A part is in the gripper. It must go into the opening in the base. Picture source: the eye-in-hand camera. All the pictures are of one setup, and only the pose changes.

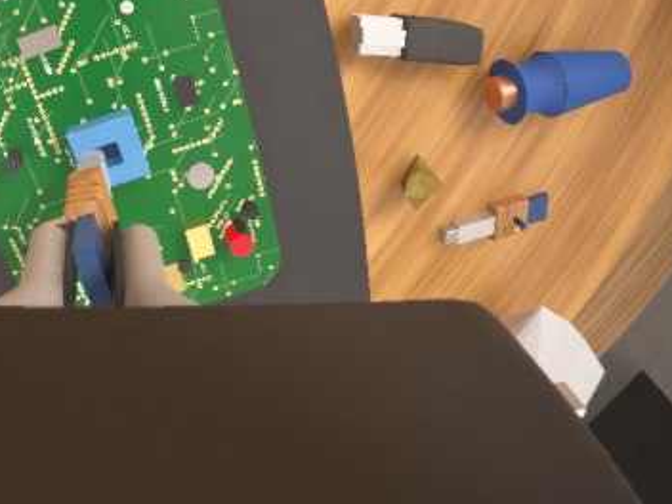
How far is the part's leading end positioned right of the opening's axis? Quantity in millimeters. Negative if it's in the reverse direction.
-3.8
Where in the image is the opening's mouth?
(109, 155)
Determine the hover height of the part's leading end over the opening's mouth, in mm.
0.2

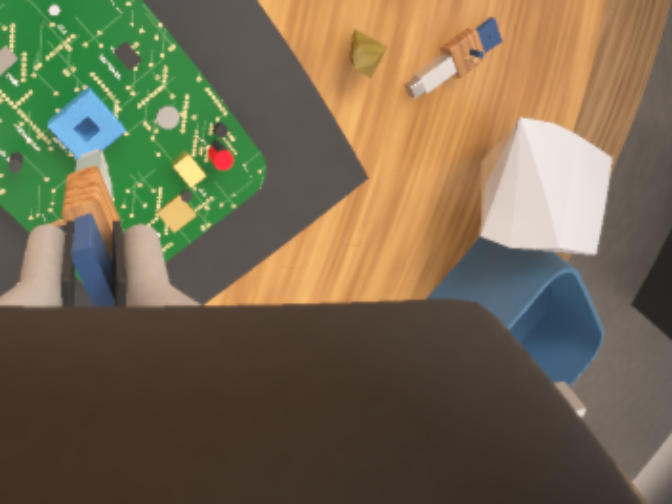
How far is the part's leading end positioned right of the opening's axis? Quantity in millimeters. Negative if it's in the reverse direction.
-0.1
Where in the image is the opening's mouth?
(87, 129)
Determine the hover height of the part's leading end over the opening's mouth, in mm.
29.4
